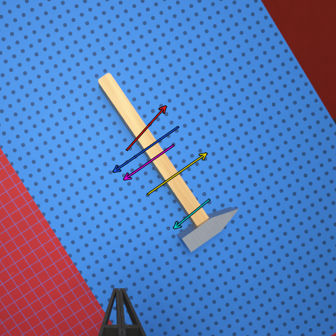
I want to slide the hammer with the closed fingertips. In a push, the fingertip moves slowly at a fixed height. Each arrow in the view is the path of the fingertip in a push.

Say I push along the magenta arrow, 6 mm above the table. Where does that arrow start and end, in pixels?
From (173, 145) to (124, 179)

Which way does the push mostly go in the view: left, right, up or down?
left

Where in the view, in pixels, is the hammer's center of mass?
(195, 216)

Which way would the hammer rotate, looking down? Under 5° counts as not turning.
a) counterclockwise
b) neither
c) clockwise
a
